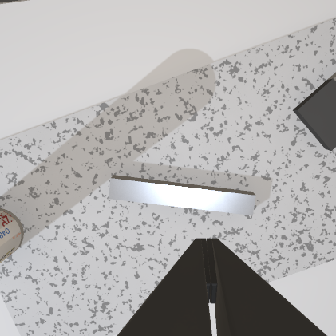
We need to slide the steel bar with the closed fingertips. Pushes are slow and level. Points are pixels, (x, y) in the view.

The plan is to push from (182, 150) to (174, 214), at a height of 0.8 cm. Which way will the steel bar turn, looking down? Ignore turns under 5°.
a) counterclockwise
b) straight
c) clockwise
a
